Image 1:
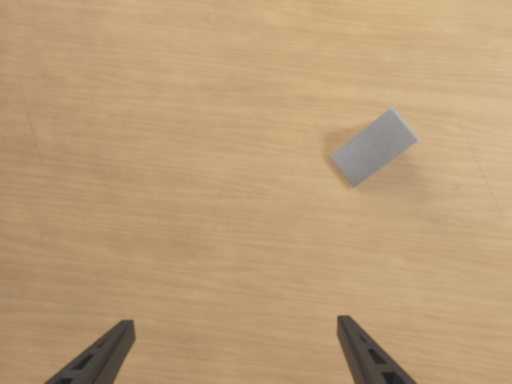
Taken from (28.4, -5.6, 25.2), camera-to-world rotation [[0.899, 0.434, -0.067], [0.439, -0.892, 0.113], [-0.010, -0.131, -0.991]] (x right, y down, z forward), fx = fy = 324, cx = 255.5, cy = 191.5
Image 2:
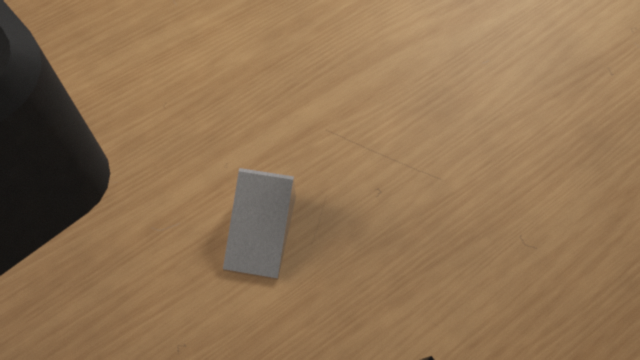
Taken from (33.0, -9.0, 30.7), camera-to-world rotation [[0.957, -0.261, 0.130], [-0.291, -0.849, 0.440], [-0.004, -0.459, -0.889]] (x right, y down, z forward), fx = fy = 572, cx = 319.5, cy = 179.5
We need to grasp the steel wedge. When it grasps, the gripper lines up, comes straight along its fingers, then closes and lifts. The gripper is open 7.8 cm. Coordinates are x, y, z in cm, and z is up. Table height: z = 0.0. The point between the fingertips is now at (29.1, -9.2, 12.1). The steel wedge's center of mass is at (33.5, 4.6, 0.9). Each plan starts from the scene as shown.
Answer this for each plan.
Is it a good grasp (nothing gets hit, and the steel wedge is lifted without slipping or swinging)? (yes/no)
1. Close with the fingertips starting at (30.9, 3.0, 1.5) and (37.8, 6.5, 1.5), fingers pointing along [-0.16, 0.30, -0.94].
no
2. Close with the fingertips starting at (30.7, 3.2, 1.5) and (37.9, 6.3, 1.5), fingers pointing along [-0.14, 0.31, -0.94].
no
